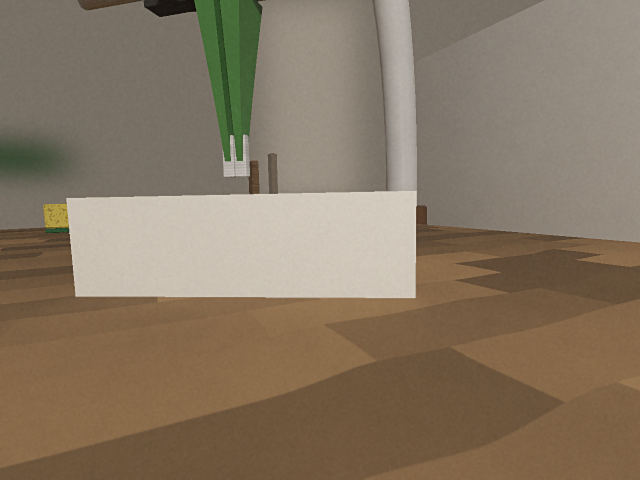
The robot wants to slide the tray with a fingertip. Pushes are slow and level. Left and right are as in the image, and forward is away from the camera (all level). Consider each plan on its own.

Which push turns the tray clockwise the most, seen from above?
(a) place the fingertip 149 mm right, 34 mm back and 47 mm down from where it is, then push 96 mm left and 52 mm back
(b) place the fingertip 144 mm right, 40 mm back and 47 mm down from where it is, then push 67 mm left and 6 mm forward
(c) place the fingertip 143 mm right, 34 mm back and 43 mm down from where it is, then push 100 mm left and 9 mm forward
(a)
